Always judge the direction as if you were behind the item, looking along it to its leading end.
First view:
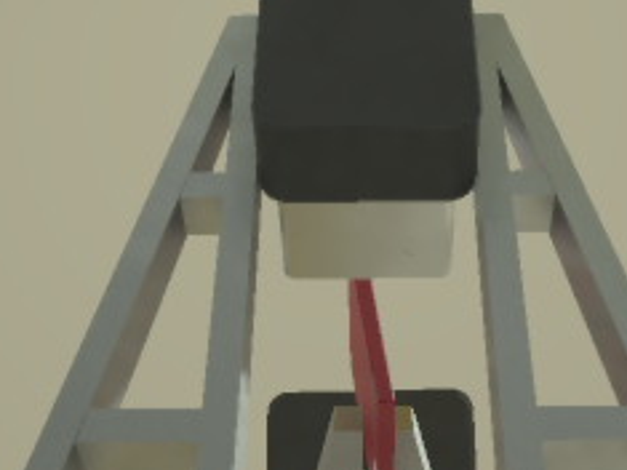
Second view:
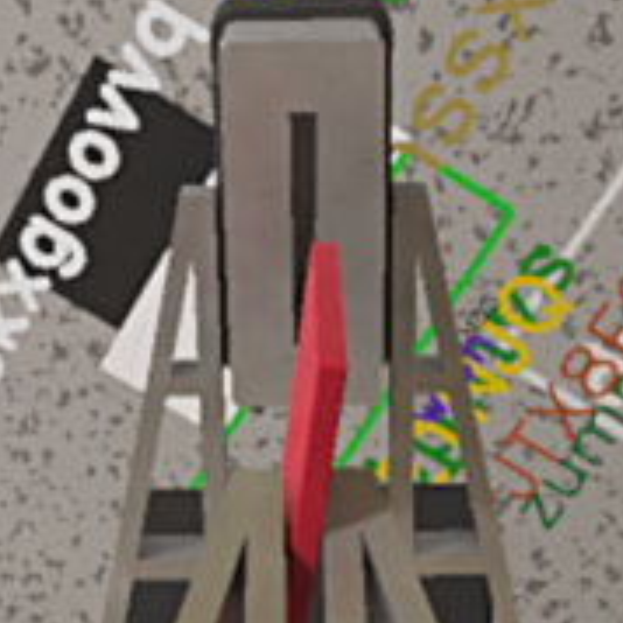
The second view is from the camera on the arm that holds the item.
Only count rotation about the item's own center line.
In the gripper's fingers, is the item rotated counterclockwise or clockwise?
clockwise

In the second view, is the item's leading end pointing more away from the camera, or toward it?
away

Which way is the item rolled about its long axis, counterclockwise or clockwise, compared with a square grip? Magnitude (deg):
8.7° clockwise
